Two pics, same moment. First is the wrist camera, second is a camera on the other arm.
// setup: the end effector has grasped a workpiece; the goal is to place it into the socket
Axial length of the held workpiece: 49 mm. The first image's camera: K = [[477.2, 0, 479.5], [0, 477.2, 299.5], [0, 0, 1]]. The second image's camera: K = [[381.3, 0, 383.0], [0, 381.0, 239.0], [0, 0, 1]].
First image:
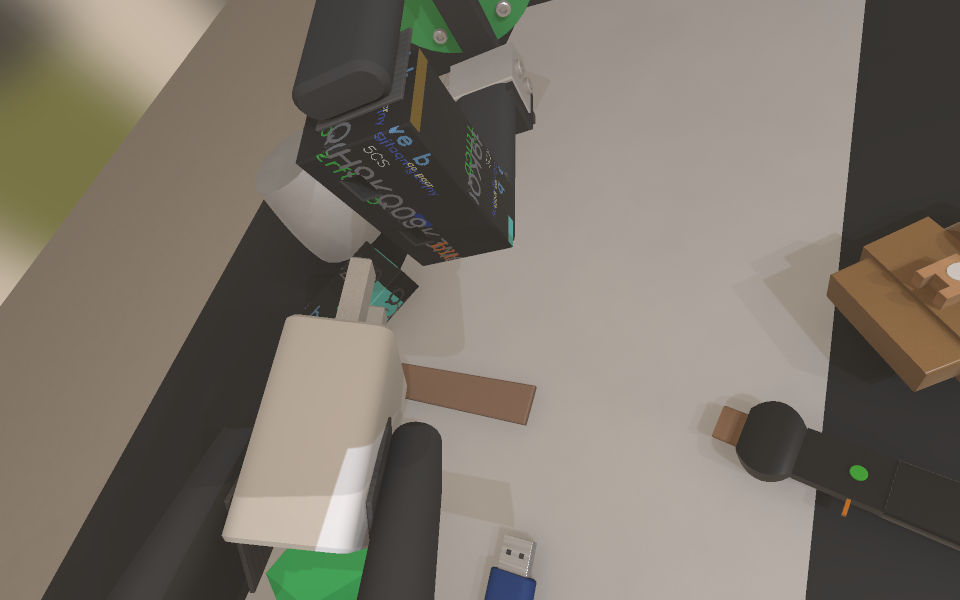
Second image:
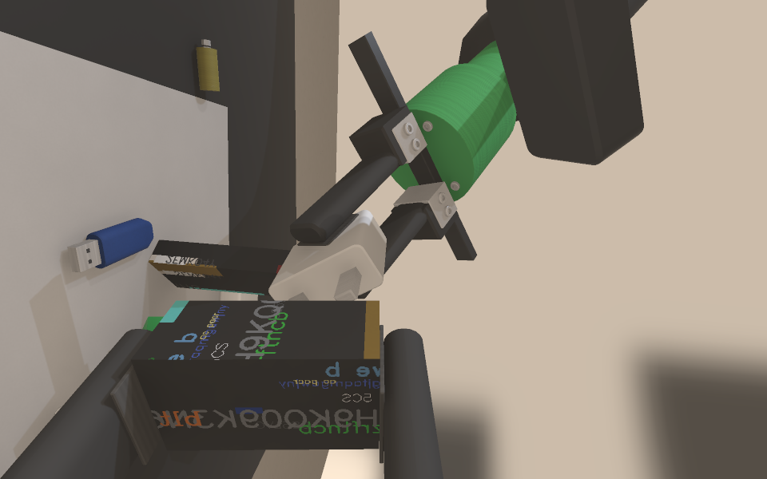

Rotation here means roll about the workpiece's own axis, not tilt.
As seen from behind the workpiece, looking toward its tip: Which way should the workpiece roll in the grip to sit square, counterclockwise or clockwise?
counterclockwise
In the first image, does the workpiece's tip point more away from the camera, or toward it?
away
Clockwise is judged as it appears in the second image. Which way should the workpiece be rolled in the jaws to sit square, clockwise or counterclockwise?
clockwise
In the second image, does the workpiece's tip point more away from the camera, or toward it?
toward
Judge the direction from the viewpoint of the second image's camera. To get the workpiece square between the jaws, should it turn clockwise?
yes
